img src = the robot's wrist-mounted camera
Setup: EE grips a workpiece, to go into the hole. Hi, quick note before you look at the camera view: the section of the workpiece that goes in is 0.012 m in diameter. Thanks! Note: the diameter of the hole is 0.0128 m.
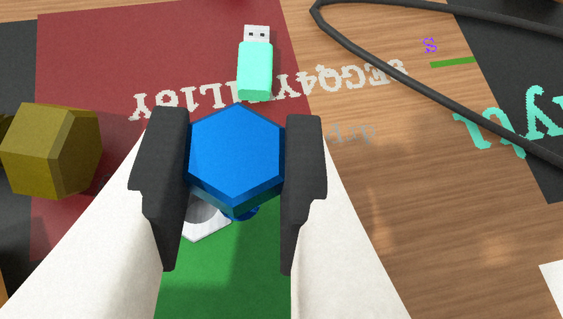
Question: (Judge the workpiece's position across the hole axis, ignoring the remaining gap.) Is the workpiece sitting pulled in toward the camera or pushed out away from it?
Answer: Pulled in toward the camera, 5.0 mm.

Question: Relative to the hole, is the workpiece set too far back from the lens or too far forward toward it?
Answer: Too far forward toward the lens, 5.0 mm.

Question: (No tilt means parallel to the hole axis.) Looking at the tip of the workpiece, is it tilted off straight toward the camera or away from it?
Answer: Away

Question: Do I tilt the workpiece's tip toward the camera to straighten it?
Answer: Yes.

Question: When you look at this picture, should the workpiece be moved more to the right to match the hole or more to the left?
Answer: left

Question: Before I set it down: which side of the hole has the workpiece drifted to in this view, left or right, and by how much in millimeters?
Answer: Right, 11.4 millimeters
